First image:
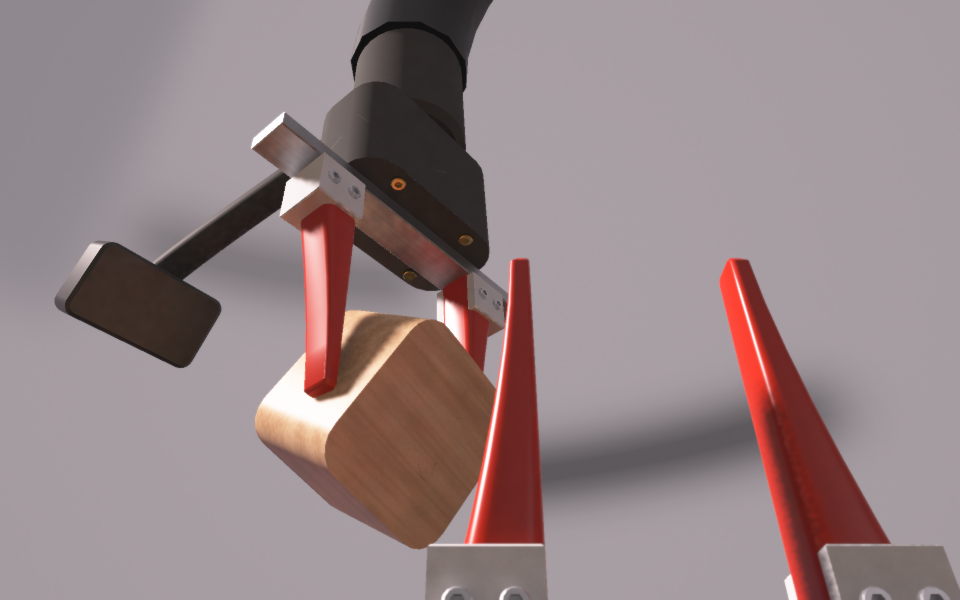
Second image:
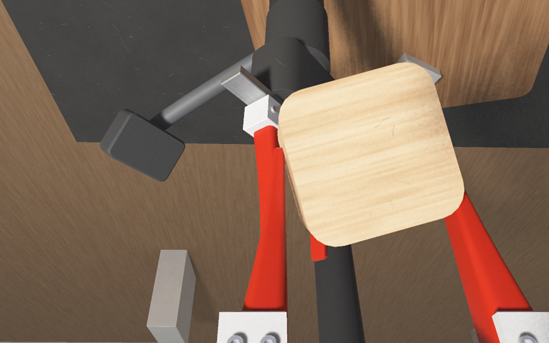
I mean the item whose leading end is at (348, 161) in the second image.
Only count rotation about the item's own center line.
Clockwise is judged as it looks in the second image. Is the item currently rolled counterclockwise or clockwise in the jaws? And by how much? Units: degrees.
counterclockwise, 15.4°
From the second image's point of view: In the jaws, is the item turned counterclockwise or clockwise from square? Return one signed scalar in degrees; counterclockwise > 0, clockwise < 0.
+15.4
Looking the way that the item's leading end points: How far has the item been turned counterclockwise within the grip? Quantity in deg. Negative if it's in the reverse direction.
+15.4
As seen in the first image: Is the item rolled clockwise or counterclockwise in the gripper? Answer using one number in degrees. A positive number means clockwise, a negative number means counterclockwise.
+15.4
